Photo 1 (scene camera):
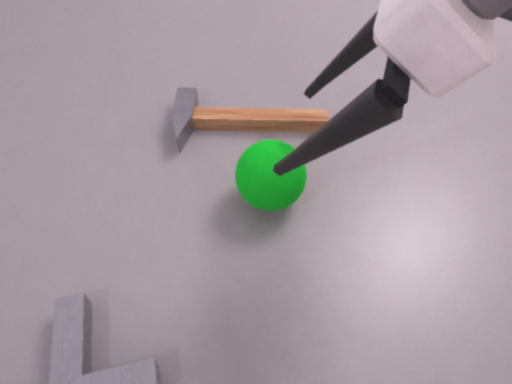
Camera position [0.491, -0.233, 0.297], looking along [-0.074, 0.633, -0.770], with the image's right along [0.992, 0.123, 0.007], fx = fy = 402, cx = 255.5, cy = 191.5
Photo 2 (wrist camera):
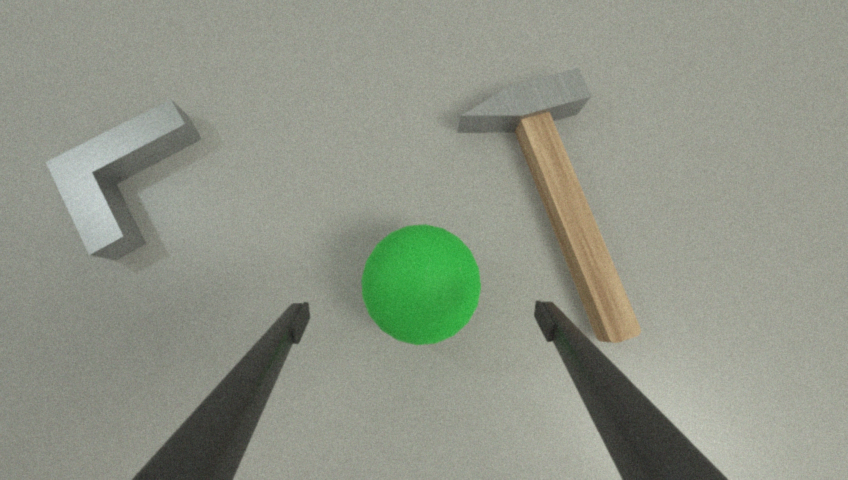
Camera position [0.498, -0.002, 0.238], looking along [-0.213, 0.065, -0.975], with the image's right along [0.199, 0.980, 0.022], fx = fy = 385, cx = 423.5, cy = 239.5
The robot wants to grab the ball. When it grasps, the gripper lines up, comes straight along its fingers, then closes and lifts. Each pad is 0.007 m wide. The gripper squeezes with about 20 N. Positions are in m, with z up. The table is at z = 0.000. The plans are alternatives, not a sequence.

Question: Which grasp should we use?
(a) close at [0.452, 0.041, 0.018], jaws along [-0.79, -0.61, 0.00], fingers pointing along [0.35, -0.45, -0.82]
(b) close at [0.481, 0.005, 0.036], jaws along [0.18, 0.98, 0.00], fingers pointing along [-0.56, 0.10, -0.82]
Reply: (b)
